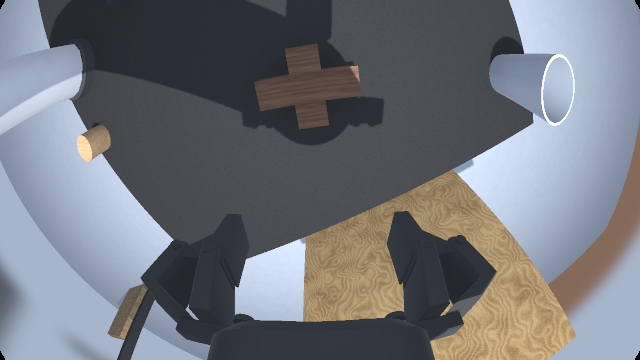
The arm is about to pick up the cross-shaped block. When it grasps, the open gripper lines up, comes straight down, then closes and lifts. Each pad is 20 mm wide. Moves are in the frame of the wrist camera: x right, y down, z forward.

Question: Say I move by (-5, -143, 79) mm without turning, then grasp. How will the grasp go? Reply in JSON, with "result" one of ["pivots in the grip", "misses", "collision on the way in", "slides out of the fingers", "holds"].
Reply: {"result": "holds"}

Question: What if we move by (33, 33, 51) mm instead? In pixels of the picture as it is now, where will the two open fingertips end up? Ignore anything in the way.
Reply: (318, 261) and (409, 255)

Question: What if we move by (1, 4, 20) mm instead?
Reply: (259, 230) and (381, 228)
